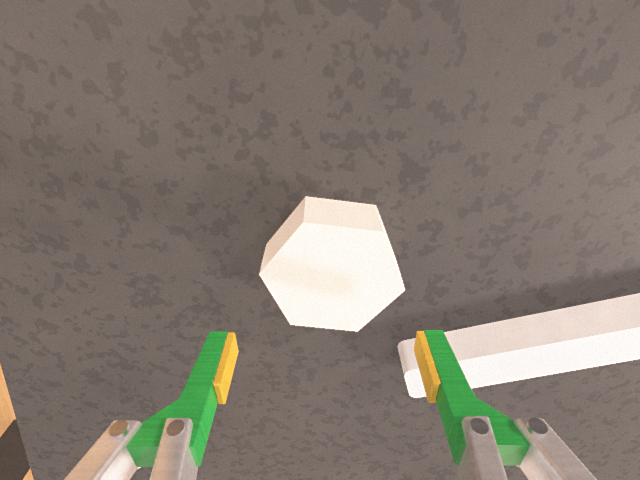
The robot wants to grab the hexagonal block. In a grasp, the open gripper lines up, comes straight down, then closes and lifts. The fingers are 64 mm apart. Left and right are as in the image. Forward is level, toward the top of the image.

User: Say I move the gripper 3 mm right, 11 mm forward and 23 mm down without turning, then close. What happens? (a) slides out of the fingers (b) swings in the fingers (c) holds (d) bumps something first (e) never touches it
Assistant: c

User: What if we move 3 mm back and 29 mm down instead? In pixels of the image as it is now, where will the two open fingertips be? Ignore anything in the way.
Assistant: (251, 296) and (399, 294)
